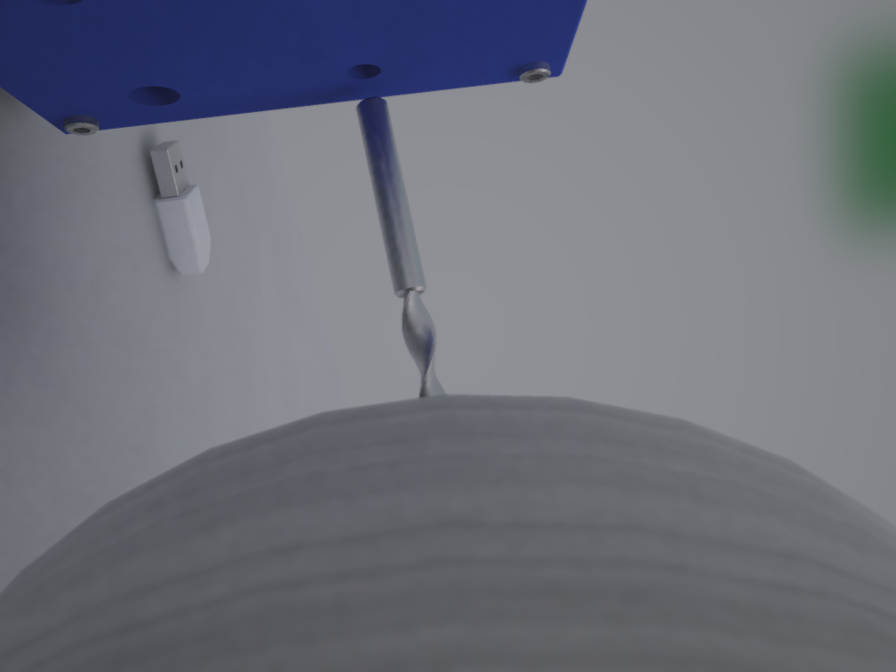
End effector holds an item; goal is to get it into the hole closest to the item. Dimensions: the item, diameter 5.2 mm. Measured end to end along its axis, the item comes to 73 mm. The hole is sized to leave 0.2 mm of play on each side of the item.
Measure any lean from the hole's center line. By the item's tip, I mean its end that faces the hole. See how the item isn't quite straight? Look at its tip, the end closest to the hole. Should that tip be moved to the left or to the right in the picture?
Right
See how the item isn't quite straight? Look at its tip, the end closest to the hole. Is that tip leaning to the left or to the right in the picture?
Left
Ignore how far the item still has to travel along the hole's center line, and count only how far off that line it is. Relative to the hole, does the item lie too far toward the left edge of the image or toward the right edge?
It lies too far toward the right edge.
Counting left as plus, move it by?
0.7 mm
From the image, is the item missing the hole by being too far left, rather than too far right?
No
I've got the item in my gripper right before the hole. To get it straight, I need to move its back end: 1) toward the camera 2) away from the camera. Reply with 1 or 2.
2
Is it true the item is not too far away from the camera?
No
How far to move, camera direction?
6.2 mm toward the camera.
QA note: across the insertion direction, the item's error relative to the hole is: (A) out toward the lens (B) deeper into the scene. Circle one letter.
B
